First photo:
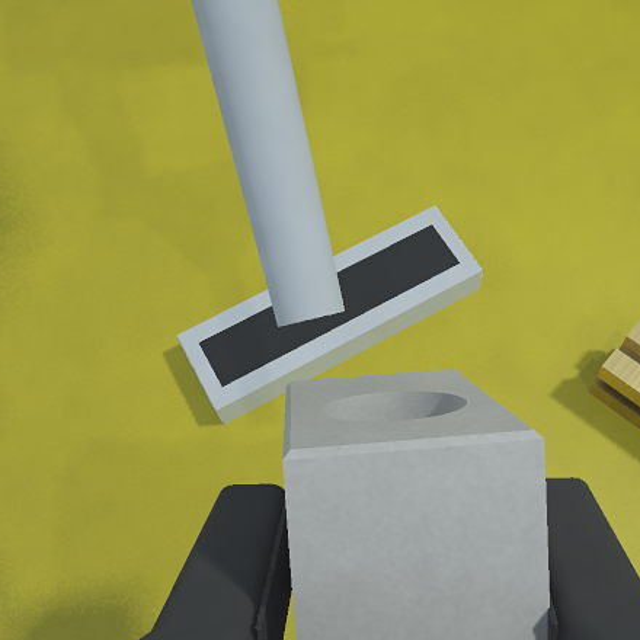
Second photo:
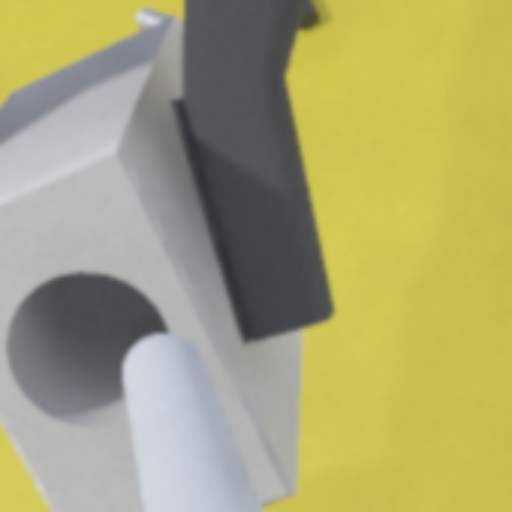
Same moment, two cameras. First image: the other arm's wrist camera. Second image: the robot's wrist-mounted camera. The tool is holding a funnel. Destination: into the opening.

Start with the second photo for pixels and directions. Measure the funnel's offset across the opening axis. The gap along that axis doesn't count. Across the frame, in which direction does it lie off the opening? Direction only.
right
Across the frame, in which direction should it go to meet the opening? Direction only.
left
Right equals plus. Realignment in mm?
-7.8 mm
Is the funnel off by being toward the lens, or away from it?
Toward the lens, 4.5 mm.
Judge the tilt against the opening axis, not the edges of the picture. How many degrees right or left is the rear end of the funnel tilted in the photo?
11° right.
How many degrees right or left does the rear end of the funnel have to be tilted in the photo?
11° left.
